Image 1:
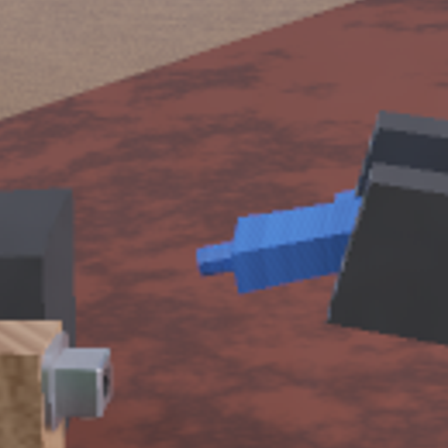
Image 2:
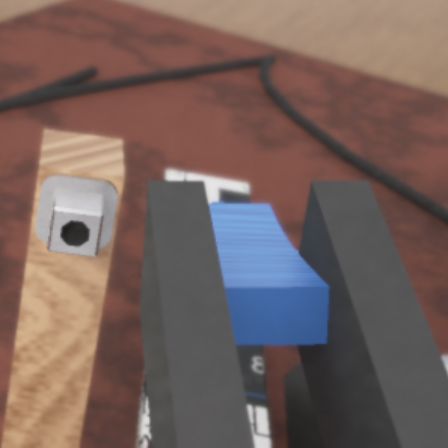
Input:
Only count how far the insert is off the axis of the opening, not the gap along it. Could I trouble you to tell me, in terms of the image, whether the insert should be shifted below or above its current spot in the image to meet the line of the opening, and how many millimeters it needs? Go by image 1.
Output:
Below, 16 mm
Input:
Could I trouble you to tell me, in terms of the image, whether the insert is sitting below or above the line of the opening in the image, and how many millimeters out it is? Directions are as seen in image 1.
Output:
Above, 16 mm
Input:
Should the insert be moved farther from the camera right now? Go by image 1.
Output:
No
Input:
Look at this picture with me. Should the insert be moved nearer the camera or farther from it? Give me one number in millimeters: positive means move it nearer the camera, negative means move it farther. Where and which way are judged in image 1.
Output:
+12 mm
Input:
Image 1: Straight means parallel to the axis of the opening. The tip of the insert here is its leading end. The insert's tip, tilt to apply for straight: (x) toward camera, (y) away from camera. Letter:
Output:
x
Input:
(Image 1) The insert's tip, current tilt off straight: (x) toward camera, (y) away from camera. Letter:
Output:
y
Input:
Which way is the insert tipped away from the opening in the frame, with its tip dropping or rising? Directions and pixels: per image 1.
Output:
dropping
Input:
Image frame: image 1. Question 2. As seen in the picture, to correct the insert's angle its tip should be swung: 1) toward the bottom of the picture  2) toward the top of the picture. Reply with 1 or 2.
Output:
2
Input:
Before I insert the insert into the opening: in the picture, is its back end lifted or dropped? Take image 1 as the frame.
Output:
Lifted
